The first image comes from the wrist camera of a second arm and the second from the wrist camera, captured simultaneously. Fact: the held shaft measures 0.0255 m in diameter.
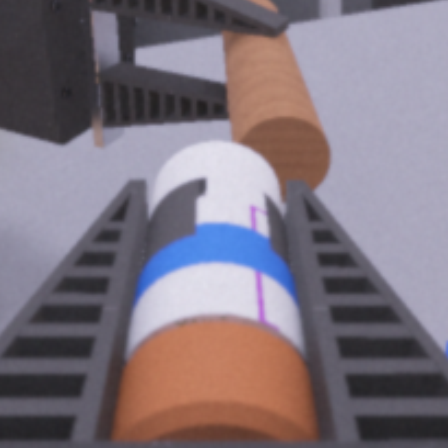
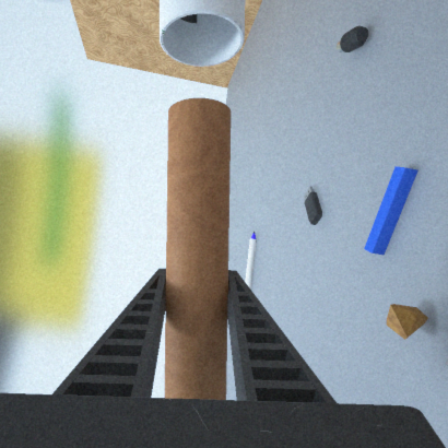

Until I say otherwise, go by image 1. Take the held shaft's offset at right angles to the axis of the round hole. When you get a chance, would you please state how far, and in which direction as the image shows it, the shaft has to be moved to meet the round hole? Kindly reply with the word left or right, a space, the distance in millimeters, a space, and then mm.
left 17.0 mm

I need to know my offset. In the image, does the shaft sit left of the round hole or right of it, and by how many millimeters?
Right of it, 17.0 mm

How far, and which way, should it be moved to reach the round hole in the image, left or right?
17.0 mm left
